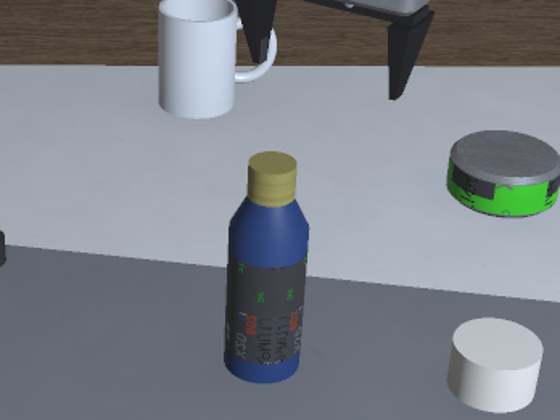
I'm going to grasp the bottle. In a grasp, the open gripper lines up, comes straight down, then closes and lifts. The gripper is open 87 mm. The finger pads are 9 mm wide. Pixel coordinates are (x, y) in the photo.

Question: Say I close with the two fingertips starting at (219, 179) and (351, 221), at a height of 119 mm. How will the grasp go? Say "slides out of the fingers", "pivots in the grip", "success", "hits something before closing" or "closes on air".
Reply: success
